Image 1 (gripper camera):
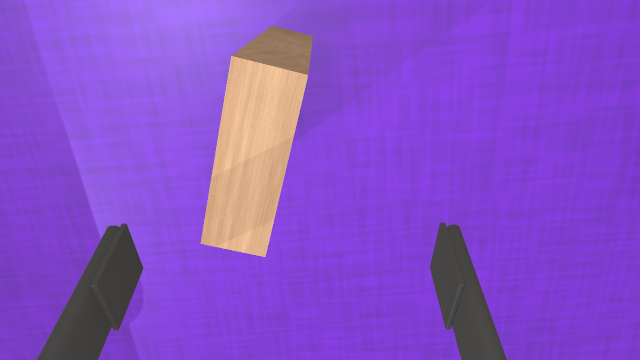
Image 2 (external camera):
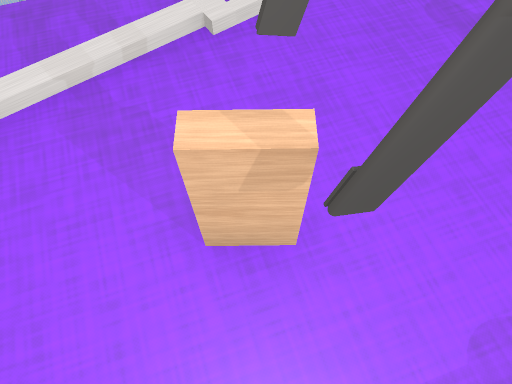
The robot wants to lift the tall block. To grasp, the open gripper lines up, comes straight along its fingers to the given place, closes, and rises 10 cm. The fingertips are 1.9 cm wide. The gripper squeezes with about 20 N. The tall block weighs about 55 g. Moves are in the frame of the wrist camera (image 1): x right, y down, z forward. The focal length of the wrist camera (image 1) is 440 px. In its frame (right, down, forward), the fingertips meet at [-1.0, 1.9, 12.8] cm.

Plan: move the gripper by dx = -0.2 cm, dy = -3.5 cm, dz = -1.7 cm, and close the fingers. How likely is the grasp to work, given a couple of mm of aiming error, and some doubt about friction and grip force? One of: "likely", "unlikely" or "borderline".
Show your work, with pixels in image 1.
Open fingertips: [98, 117] and [444, 117]
Their height above the table: 9.3 cm
Way in: clear.
The fingers overlap it by 0.5 cm from their tips.
Width at the pads: 2.3 cm
Once gripped, the pads press on it head-on.
Weight: about 55 g
Center of mass: [269, 116]
The pads can hold that.
Answer: likely

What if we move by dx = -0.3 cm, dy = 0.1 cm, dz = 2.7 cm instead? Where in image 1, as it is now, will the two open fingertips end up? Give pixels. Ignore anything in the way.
[159, 238] and [405, 237]

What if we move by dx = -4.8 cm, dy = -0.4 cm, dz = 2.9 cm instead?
[34, 222] and [278, 221]
